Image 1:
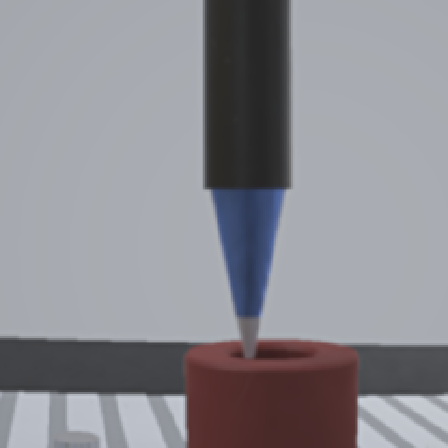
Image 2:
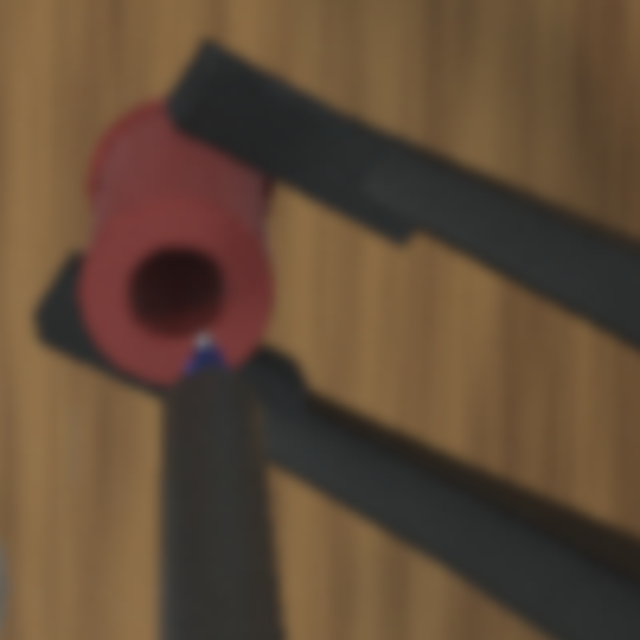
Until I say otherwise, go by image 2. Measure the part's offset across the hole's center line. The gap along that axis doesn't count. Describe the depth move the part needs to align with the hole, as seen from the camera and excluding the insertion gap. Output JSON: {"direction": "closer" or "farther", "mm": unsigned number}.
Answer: {"direction": "closer", "mm": 4.5}

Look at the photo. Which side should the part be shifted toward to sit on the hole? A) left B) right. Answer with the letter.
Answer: A

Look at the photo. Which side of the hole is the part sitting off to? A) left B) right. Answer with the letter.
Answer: B
